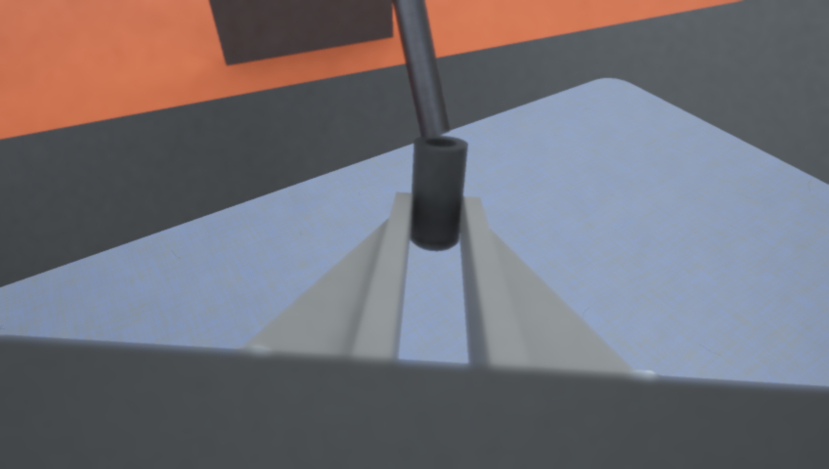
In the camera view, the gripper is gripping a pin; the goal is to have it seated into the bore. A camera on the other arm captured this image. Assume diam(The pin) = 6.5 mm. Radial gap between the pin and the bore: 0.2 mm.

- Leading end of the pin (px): (435, 133)
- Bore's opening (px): (441, 142)
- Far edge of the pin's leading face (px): (436, 130)
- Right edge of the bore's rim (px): (456, 143)
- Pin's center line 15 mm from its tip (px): (421, 61)
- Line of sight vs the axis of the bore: 74 degrees
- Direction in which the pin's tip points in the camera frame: [0.21, 0.92, 0.33]
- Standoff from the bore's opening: 1.9 mm
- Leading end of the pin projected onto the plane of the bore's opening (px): (435, 141)
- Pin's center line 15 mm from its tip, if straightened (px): (440, 60)

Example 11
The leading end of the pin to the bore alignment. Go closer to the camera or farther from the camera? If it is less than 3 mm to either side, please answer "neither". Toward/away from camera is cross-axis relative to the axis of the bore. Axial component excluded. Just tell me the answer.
neither

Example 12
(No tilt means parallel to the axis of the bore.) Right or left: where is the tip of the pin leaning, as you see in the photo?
right

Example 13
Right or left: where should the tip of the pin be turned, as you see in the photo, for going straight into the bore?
left

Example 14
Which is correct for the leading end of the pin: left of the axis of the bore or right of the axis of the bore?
Left

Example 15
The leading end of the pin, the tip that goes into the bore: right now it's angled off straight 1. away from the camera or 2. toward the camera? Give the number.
2

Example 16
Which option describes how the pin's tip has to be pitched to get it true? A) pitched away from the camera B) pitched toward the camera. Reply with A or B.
A
